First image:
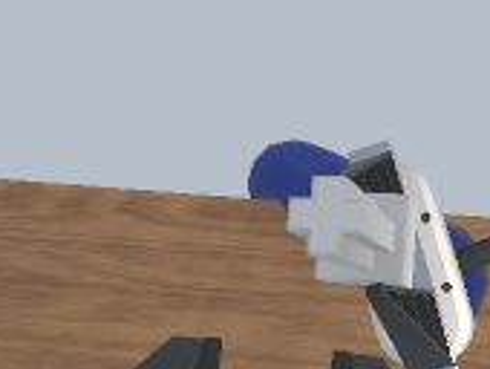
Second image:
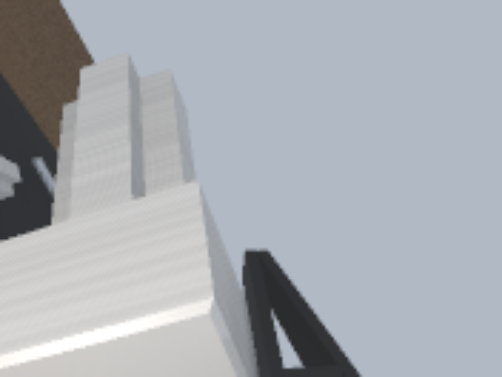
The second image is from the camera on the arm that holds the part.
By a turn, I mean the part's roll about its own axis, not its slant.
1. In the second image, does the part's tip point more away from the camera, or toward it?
away
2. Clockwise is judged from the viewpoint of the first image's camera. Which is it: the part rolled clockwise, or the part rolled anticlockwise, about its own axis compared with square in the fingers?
clockwise
